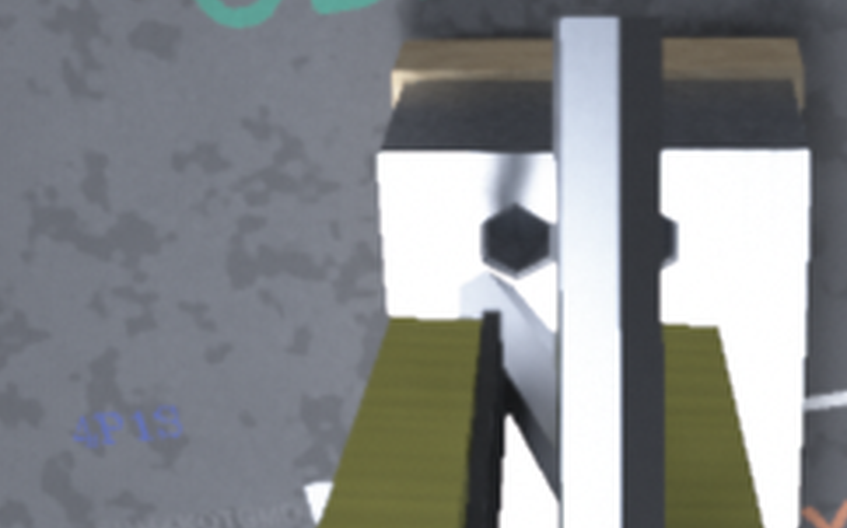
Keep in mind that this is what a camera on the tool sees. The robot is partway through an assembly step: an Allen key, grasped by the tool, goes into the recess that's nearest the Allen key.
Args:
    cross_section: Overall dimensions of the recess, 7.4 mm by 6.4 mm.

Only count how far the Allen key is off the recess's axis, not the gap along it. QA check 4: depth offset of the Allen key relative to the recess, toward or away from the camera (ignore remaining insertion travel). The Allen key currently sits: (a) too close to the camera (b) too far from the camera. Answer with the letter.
b
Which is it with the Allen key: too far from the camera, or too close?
Too far from the camera, 2.8 mm.
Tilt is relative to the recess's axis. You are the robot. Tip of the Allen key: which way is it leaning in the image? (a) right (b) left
b
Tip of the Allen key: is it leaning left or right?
Left.
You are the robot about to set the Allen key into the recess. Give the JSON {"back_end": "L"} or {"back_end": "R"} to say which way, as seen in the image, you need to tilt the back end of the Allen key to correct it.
{"back_end": "L"}
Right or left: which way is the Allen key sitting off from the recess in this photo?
left
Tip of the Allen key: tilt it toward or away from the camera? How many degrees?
Toward, 20°
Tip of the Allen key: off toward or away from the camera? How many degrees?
Away, 20°
